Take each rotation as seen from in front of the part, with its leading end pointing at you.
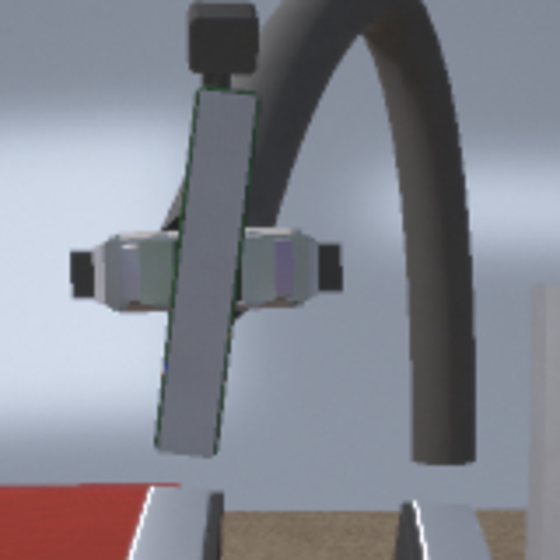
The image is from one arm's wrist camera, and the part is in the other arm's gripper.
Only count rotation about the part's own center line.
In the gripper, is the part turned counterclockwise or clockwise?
clockwise
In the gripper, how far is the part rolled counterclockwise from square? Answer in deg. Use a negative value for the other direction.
-8
